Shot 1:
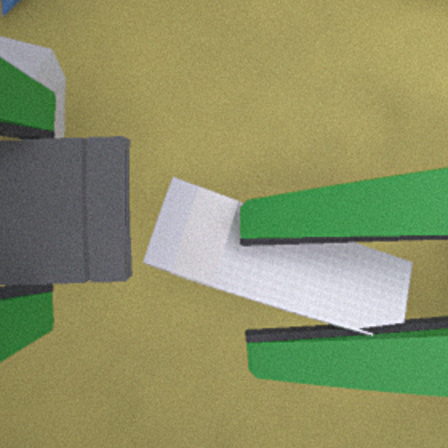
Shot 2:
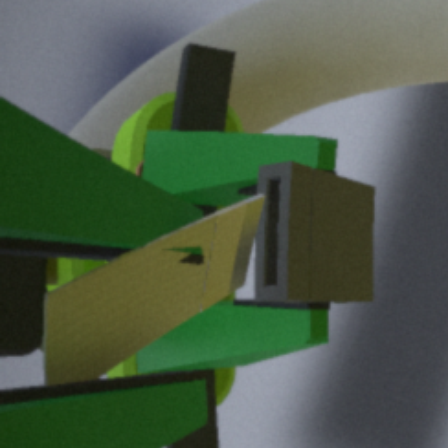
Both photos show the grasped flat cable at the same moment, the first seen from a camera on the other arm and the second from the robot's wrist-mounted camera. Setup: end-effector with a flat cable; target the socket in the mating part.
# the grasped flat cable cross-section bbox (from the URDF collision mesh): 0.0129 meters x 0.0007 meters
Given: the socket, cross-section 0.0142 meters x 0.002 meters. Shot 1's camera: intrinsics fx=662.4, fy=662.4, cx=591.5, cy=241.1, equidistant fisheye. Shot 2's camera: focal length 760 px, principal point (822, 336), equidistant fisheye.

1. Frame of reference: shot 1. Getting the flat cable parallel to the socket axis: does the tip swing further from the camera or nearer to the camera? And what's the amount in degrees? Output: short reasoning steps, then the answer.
If it were straight, the flat cable would be seen about 83° from end-on
It's seen about 86° from end-on
Its tail end leans 86 - 83 = 3° further from the camera, so its tip points nearer to the camera
So: 3° further

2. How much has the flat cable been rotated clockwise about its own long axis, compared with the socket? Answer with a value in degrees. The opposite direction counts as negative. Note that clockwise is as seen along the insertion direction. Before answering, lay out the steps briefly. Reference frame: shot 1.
Across its tip, its midline runs from (143, 263) to (172, 178)
Matched to the socket, that would run from (143, 266) to (173, 172)
So it's rolled about 29° clockwise
So: +29

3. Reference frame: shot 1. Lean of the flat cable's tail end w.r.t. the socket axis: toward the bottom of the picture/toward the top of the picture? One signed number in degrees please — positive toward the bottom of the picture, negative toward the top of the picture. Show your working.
Tip at (157, 219)
30 mm back along its center line: (358, 287)
If it were straight, that would be at (371, 214)
The difference has a component of 73.5 px toward the bottom of the picture
At about 7.13 px/mm, that's 73.5 / 7.13 = 10.3 mm
Its tail end leans asin(10.3 / 30) = 20° that way, so its tip points toward the top of the picture
So: +20

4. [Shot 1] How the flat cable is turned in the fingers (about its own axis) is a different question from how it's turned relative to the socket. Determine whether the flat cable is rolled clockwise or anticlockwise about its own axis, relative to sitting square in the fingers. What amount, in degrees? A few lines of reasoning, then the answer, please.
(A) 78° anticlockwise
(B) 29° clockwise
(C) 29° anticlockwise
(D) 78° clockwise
Across its tip, its midline runs from (143, 263) to (172, 178)
Square in the fingers, that would run from (143, 266) to (173, 172)
So it's rolled about 29° clockwise
So: B

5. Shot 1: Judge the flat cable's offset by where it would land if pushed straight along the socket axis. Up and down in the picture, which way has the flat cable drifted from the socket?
Down

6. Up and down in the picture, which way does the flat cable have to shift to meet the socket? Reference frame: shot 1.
Up
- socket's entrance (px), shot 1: (126, 208)
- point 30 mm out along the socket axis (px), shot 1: (341, 203)
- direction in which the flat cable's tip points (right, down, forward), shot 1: [-0.79, -0.31, -0.54]
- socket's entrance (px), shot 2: (271, 231)
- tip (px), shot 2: (252, 240)
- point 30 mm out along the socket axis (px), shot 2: (107, 206)
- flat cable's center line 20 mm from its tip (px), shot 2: (154, 291)
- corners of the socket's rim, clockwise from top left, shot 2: (268, 178), (279, 177), (276, 285), (265, 285)
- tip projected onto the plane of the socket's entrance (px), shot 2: (272, 243)
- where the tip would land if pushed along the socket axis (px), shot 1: (126, 220)

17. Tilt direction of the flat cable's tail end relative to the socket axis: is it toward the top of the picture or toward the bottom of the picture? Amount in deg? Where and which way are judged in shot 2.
19° down

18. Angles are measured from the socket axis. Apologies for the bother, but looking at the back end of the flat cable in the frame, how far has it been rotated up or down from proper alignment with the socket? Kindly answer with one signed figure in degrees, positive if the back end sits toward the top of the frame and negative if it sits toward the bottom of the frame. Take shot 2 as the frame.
-19°
